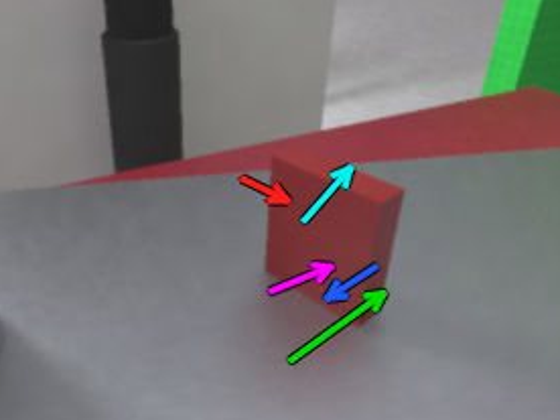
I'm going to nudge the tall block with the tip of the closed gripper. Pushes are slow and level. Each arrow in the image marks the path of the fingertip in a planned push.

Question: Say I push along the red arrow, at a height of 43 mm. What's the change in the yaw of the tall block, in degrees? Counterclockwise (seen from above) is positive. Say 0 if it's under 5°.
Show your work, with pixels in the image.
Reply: The push goes from (242, 178) to (287, 200).
In the image, it goes mostly right.
The center of mass is at (326, 234). Projected to the push's height, it's at (328, 221).
The push's line passes through the center of mass.
Pushing right, through the center of mass, slides it with almost no turn.
Answer: 0
